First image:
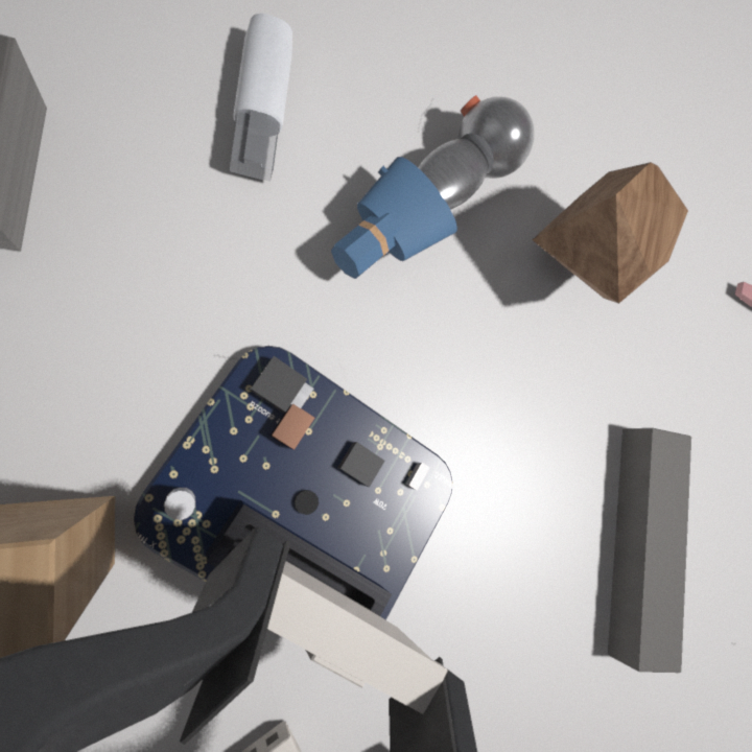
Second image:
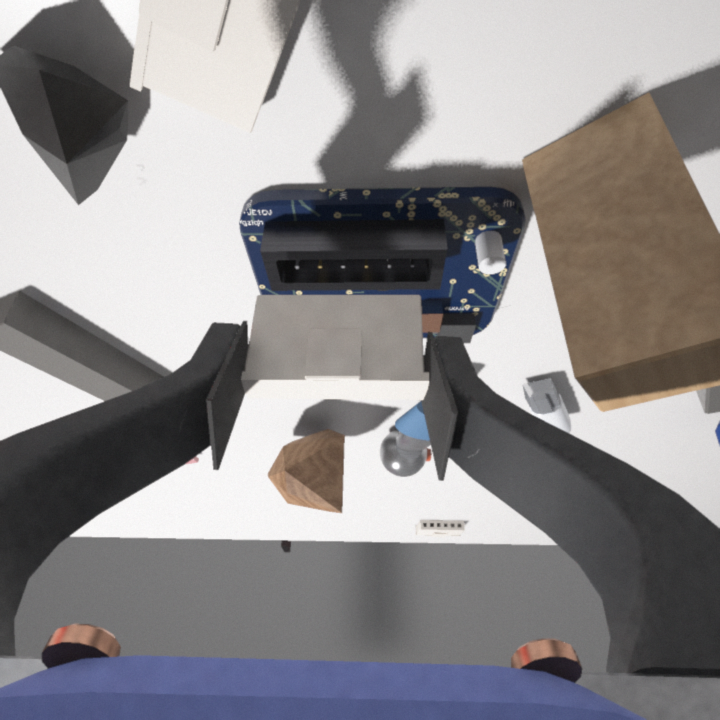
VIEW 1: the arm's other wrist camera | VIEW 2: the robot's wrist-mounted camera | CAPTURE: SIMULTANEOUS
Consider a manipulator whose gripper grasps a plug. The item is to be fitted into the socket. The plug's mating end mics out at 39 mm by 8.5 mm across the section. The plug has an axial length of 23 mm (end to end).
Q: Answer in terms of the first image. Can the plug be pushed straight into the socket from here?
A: Not yet. Shift the plug 2.1 mm left and 3.1 mm up in the image. Then slide it straight in.

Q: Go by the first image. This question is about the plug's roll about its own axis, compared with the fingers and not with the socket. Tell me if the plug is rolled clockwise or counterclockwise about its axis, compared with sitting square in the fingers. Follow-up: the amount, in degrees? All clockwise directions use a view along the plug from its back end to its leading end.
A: counterclockwise, 6°
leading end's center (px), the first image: (323, 606)
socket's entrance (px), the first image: (304, 579)
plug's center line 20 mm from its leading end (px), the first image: (348, 638)
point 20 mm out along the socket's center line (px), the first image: (322, 603)
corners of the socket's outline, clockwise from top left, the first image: (247, 522), (376, 599), (358, 633), (225, 556)
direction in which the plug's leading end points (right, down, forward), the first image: [-0.34, 0.11, 0.94]
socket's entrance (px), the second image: (354, 271)
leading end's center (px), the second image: (339, 304)
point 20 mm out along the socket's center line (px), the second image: (353, 335)
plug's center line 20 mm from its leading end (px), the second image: (335, 377)
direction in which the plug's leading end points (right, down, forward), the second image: [0.02, -0.86, 0.51]
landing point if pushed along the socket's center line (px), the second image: (340, 267)
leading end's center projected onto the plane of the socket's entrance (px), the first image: (312, 591)
